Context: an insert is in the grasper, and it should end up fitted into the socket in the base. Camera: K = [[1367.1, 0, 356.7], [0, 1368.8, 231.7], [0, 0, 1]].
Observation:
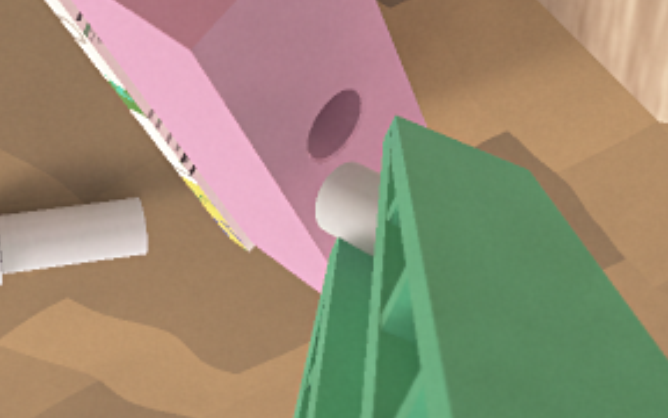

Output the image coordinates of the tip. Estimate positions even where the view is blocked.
(342, 197)
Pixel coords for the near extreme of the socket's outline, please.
(320, 114)
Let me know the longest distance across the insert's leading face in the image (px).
76
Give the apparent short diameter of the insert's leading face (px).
47
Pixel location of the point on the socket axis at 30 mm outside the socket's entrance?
(540, 259)
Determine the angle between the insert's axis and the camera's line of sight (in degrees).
52
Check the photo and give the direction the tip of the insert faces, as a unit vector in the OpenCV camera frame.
[-0.71, -0.37, 0.60]
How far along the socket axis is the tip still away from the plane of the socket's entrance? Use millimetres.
7 mm
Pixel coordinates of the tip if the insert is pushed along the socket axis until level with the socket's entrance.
(299, 167)
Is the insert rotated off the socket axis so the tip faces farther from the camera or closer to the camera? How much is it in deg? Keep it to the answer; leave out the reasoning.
10° farther
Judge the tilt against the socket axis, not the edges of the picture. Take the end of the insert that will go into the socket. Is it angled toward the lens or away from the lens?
Away from the lens
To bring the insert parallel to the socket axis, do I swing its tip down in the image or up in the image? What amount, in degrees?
6° up
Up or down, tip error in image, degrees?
Down 6°
